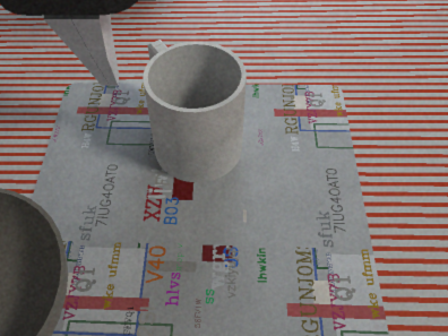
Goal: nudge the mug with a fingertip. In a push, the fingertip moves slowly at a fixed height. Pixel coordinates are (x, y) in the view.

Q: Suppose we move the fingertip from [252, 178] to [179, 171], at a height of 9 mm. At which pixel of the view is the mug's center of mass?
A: [192, 114]

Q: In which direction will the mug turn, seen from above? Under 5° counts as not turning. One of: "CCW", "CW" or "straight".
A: CW
